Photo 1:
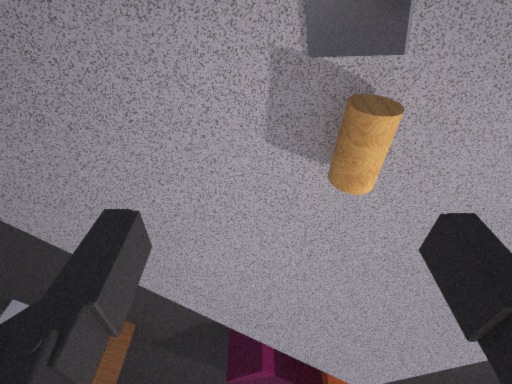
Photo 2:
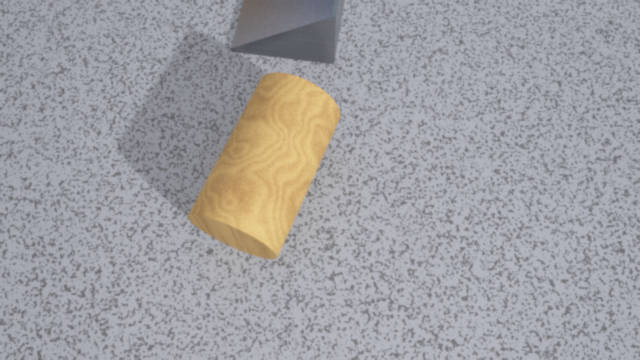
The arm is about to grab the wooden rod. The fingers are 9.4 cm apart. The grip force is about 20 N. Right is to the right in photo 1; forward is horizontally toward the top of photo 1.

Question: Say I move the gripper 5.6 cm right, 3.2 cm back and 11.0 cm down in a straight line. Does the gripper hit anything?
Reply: No.
